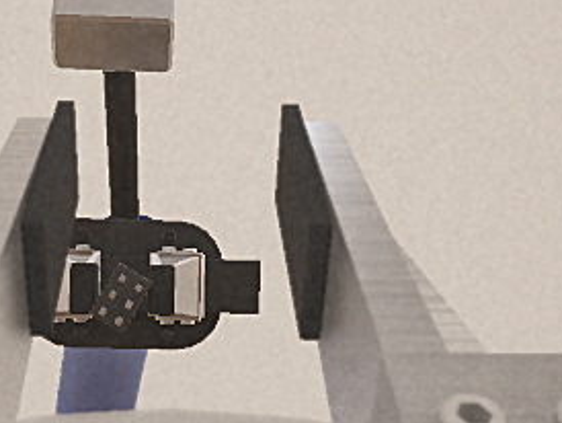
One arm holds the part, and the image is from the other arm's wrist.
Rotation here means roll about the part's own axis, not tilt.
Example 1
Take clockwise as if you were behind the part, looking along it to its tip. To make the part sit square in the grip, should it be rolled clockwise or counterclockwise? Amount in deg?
Clockwise, 29 degrees
